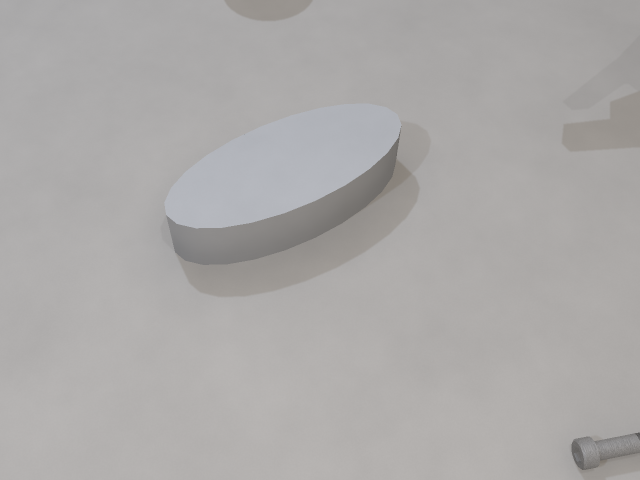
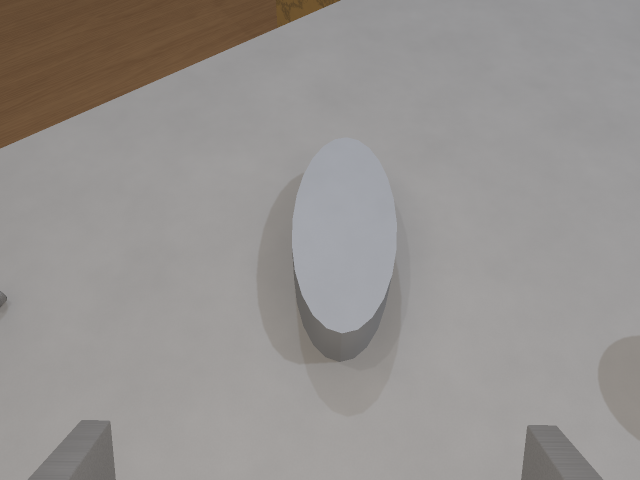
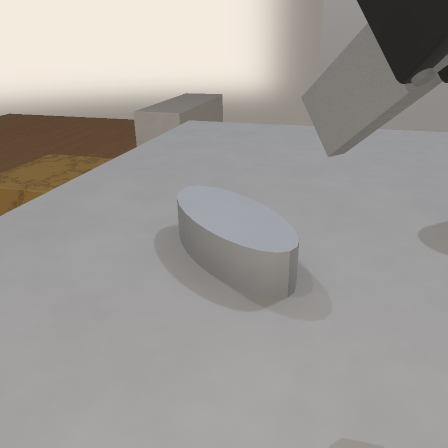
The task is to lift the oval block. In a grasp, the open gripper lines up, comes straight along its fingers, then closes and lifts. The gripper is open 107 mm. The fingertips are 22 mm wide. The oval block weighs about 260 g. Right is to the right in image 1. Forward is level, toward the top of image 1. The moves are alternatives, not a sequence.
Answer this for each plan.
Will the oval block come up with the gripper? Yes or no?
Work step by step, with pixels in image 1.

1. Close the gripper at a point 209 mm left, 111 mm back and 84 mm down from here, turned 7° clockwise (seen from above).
Open fingertips: [143, 112] and [211, 253]
Their height above the table: 61 mm
Way in: clear.
Between the pads: nothing. They close 19 mm to the side of it.
Answer: No

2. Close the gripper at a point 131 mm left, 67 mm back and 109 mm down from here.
Open fingertips: [273, 95] and [370, 211]
Their height above the table: 35 mm
Way in: clear.
The fingers overlap it by 16 mm from their tips.
Width at the pads: 62 mm
Once gripped, the pads press on it about 10° from head-on.
Weight: about 260 g
Center of mass: [288, 182]
The pads can hold that.
Answer: Yes
